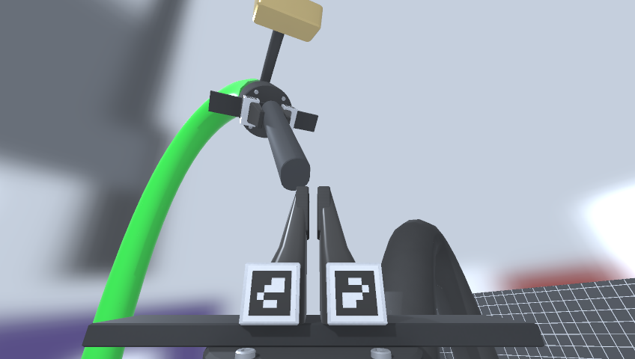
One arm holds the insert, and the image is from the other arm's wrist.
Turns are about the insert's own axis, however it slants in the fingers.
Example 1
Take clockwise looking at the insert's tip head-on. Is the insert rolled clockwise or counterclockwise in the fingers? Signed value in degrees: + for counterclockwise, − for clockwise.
15
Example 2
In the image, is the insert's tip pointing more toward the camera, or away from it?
toward
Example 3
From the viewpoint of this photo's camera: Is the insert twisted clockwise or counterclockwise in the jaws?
counterclockwise
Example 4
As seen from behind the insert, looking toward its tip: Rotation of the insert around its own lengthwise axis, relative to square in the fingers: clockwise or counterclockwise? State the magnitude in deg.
clockwise, 15°
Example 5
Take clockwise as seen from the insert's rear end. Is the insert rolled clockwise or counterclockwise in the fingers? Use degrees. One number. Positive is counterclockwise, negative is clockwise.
-15
